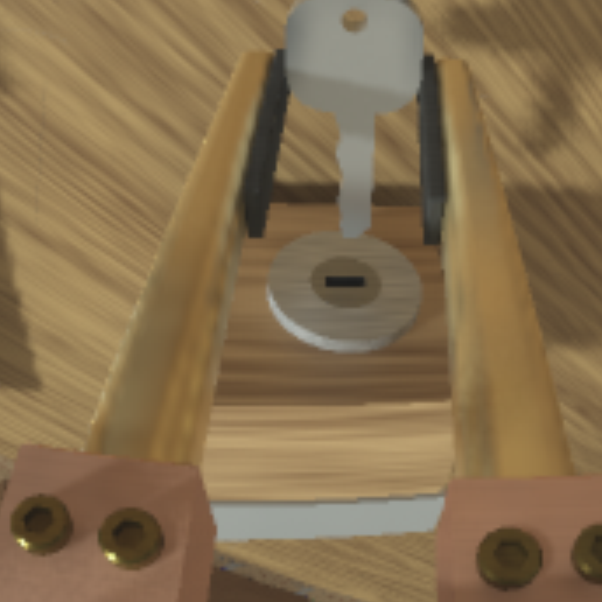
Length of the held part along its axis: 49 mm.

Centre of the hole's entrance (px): (345,282)
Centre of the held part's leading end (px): (349,233)
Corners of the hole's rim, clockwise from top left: (324,277), (364,277), (366,287), (326,287)
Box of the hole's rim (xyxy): [324, 277, 366, 287]
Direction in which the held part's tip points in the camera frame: [-0.04, 0.81, 0.58]
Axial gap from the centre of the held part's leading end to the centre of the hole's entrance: 9.7 mm
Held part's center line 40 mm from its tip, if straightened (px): (382,39)
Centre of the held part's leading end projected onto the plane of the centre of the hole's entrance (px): (343,270)
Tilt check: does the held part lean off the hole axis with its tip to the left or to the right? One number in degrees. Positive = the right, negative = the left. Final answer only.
5.8
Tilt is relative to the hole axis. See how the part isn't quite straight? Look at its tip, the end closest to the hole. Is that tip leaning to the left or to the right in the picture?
Right
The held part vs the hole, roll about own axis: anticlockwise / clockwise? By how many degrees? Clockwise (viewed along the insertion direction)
Hard to tell from this view: somewhere between 17.0° clockwise and 13.0° anticlockwise. A closer look or another angle would help.
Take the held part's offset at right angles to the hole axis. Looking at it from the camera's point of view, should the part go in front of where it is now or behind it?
front
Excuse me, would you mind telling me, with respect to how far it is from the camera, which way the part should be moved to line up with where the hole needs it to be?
Nearer the camera
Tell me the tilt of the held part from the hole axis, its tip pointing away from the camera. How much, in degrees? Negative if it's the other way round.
2.6
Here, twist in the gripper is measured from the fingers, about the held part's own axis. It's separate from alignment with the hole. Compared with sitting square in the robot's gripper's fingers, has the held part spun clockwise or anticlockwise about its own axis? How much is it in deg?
Unclear from this view: probably between 21.0° clockwise and 9.0° anticlockwise. A closer look or another angle would help.
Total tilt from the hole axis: 6.4°
